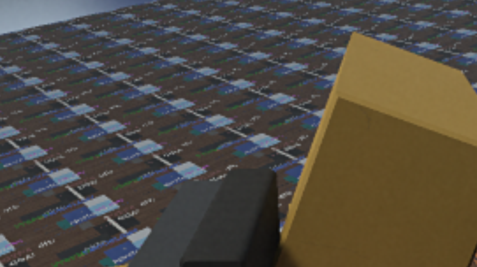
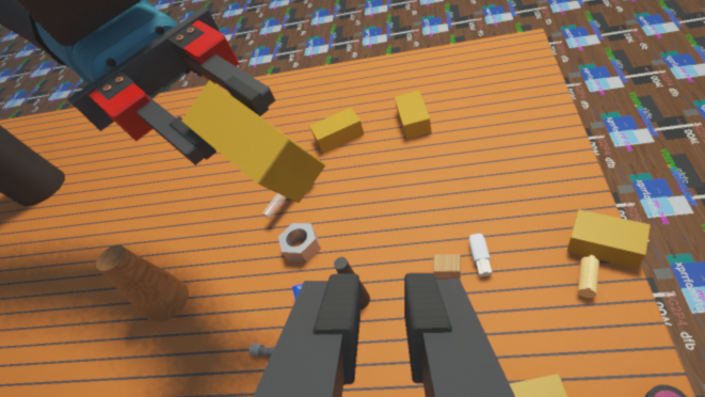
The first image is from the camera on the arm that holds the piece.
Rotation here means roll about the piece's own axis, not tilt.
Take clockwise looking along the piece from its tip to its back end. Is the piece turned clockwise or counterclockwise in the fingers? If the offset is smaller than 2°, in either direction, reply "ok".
Counterclockwise
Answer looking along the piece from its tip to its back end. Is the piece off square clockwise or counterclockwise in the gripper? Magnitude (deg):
Counterclockwise, 21°
